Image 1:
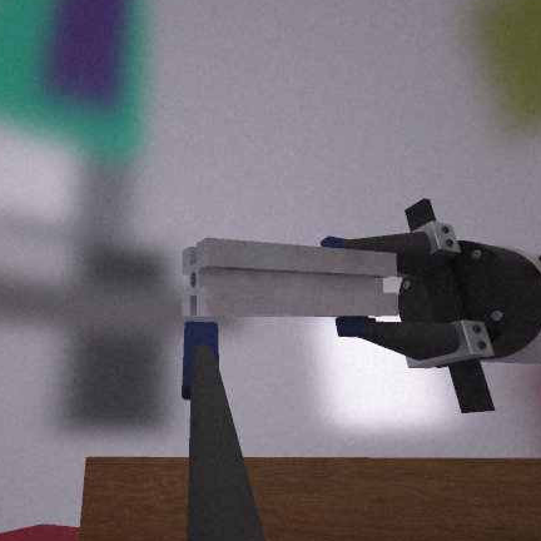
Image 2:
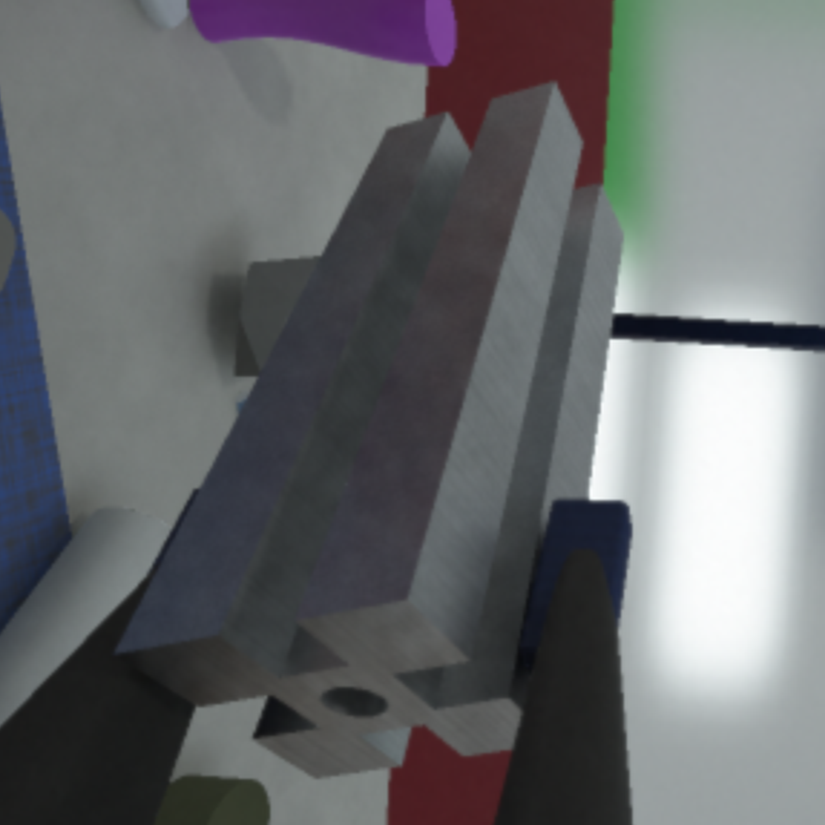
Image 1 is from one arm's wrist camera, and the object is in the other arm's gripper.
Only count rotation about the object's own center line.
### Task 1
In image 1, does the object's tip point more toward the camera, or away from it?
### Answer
toward
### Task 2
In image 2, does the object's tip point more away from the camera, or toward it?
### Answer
away
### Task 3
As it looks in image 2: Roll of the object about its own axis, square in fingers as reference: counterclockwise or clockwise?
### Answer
counterclockwise
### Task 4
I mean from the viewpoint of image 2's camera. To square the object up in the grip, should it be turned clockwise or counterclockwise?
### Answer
clockwise
